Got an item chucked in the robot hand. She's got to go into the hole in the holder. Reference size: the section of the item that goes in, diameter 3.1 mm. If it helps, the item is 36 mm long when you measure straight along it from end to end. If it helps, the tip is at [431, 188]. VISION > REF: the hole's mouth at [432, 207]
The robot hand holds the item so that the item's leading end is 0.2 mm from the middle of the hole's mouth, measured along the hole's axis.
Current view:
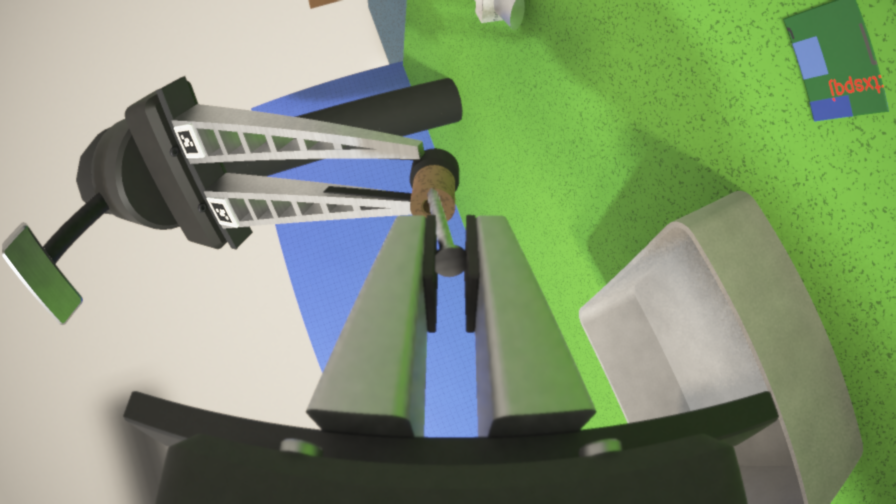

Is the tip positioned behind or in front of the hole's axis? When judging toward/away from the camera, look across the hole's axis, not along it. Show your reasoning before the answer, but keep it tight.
Tip at [431, 188], hole at [432, 207]
Gap along the axis ≈ 0.2 mm
Pushed straight in, it lands at [431, 188]
Its miss has a component of 19.6 px toward the viewer
Scale that way ≈ 2.97 px/mm
Offset = 19.6 / 2.97 = 6.6 mm
Answer: in front
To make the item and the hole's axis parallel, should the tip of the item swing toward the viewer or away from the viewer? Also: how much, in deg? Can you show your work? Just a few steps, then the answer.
Tip at [431, 188]
30 mm back along its center line: [446, 245]
If it were straight, that would be at [425, 264]
The difference has a component of 18.2 px toward the viewer
At about 3.56 px/mm, that's 18.2 / 3.56 = 5.1 mm
Its rear end leans asin(5.1 / 30) = 10° that way, so its tip points away from the viewer
Answer: toward, 10°
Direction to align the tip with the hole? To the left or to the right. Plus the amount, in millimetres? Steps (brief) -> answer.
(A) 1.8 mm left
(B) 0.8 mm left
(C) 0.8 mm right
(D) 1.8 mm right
Tip at [431, 188], hole at [432, 207]
Gap along the axis ≈ 0.2 mm
Pushed straight in, it lands at [431, 188]
Its miss has a component of 2.8 px to the left
Scale that way ≈ 3.58 px/mm
Offset = 2.8 / 3.58 = 0.8 mm
Answer: C
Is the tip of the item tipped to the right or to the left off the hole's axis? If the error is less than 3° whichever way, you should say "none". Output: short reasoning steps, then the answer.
Tip at [431, 188]
30 mm back along its center line: [446, 245]
If it were straight, that would be at [425, 264]
The difference has a component of 19.5 px to the right
At about 4.82 px/mm, that's 19.5 / 4.82 = 4.0 mm
Its rear end leans asin(4.0 / 30) = 8° that way, so its tip points to the left
Answer: left
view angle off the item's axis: 24°
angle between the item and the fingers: 15°
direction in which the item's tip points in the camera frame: [-0.15, -0.51, 0.85]
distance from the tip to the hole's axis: 6.6 mm
